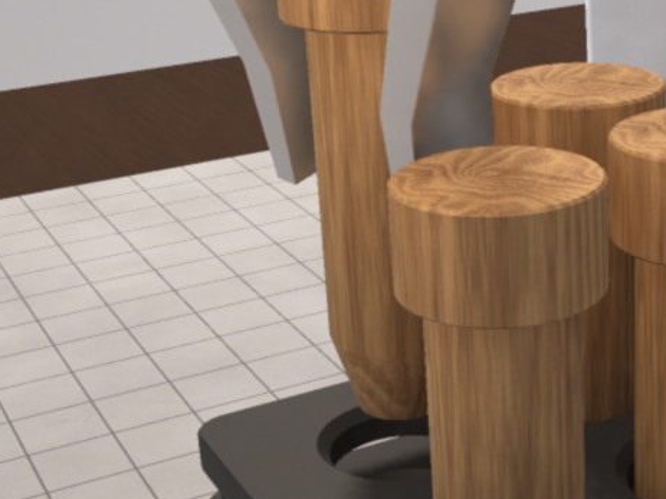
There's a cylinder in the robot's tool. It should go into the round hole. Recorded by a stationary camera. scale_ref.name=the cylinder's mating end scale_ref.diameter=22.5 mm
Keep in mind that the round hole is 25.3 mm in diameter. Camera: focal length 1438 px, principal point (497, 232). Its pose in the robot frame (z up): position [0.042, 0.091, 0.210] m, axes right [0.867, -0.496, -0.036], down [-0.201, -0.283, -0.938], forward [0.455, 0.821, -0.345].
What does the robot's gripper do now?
It's lined up and straight, so slide it straight in.
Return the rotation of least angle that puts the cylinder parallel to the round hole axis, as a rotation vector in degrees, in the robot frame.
[0, 0, 0]
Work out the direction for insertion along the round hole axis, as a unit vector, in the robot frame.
[0.00, 0.00, -1.00]
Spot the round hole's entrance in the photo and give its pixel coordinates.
(403, 436)
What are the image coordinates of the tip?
(401, 399)
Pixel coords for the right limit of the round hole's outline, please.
(477, 431)
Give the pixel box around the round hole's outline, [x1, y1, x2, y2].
[328, 402, 477, 474]
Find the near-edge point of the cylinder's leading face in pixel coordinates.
(403, 419)
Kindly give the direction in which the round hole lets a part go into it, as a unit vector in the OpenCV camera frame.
[0.04, 0.94, 0.35]
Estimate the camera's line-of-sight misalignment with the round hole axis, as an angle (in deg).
62°
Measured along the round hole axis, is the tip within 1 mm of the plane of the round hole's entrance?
no
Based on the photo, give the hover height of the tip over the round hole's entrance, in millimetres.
6.6 mm
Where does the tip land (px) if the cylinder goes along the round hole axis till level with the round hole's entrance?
(404, 435)
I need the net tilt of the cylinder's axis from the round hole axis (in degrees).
0°
